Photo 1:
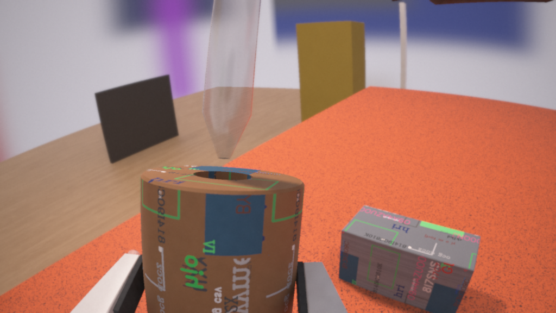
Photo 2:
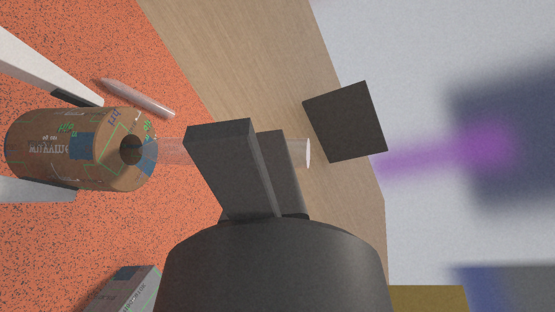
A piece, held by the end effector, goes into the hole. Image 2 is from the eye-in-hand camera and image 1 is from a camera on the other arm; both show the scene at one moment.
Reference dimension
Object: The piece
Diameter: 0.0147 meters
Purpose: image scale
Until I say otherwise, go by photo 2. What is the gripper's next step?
Shift the piece 1.3 mm toward the viewer. Then push it straight in.
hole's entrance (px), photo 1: [223, 175]
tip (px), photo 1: [224, 158]
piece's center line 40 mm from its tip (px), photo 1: [234, 28]
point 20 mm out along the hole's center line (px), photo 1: [227, 107]
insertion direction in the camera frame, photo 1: [-0.07, 1.00, 0.07]
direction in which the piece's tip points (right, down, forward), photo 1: [-0.07, 1.00, 0.07]
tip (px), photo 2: [140, 150]
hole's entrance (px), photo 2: [131, 149]
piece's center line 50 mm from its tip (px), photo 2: [222, 151]
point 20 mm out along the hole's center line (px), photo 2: [162, 150]
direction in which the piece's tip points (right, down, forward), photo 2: [-0.97, -0.02, 0.25]
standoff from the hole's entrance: 4.9 mm
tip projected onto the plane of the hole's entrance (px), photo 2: [133, 150]
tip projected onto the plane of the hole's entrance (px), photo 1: [223, 174]
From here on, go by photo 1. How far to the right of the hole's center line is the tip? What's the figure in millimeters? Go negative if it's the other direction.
0.0
